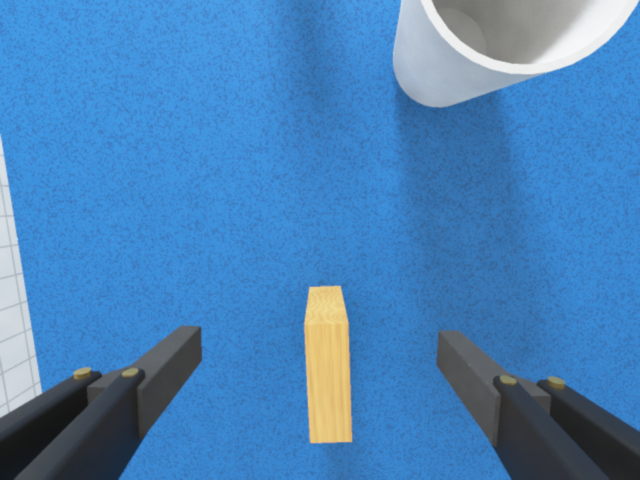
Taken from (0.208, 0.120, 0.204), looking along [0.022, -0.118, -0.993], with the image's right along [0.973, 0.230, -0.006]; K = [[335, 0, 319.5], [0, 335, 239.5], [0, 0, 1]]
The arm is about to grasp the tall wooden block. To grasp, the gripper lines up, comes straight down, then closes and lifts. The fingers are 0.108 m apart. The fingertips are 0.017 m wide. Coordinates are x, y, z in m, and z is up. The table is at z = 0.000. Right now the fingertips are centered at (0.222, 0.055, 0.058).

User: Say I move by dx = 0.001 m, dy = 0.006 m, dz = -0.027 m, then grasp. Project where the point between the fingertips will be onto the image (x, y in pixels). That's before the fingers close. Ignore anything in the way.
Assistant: (324, 313)

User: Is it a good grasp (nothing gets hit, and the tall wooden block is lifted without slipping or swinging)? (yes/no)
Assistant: yes
